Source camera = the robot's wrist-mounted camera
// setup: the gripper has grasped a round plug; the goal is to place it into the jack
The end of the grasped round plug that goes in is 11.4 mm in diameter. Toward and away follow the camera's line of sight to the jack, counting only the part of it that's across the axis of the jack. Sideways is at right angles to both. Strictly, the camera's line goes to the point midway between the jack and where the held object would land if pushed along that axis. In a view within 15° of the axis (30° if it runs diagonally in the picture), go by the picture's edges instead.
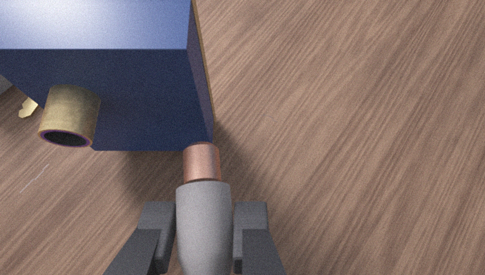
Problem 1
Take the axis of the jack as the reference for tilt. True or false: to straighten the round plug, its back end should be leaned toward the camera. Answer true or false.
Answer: false
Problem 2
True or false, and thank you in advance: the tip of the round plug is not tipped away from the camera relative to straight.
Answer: False
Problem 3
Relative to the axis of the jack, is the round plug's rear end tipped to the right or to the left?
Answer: Right
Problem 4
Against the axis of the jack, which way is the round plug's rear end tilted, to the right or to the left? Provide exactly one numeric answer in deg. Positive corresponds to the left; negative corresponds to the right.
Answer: -5
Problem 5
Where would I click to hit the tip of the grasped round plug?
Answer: (200, 146)
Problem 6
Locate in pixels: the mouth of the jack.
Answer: (65, 139)
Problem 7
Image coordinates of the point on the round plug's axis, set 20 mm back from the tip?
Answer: (204, 208)
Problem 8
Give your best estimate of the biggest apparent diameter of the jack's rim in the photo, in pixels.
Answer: 44
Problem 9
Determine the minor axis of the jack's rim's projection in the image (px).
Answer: 13
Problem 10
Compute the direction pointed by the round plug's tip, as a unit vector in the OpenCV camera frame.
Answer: [-0.11, -0.91, 0.40]
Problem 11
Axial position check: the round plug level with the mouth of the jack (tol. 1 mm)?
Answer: Yes
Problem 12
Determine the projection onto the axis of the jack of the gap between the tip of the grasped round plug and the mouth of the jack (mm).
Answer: 1
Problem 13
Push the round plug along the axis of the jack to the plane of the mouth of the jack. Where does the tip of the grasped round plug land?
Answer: (200, 144)
